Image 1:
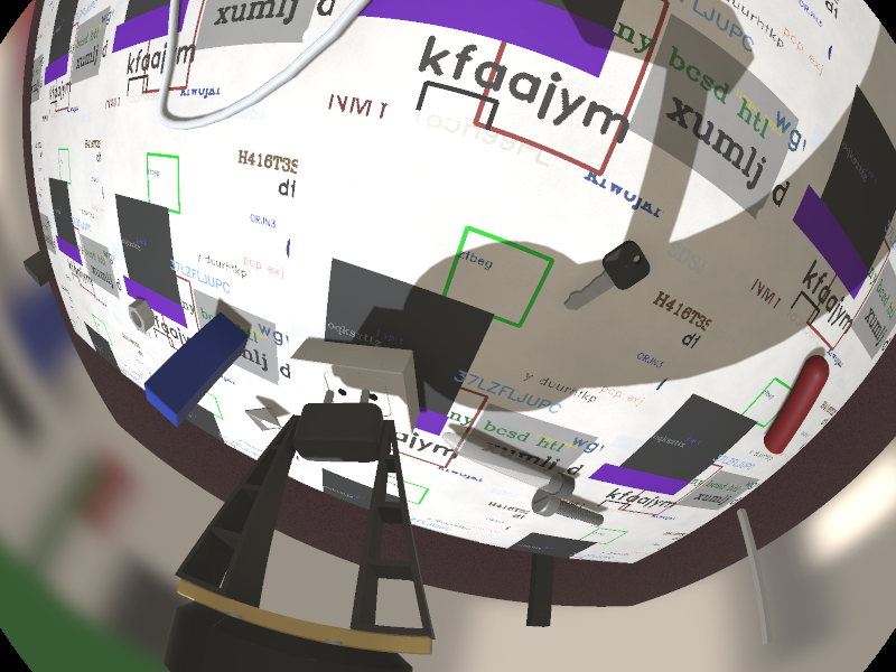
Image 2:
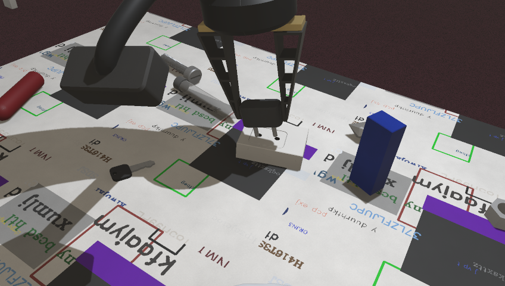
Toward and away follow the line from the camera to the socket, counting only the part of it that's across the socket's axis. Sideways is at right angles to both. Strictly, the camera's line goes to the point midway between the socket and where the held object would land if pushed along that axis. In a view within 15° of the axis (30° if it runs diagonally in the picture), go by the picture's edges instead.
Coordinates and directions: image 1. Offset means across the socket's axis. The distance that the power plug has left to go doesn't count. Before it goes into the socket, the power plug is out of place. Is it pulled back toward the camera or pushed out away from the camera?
Pulled back
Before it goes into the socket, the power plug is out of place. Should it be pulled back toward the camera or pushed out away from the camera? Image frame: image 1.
Pushed out
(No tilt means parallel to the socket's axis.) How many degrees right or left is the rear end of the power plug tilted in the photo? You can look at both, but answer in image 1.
12° right.
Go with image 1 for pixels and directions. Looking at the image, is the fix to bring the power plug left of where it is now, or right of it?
The fix is to bring it right.
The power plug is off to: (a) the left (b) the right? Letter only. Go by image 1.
a
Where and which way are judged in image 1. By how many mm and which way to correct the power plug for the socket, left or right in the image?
5.2 mm right
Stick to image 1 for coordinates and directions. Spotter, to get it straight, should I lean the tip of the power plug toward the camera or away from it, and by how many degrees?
Toward the camera, 8°
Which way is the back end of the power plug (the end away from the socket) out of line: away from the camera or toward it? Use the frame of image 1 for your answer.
Toward it
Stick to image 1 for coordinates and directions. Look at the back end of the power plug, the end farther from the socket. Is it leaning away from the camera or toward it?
Toward it
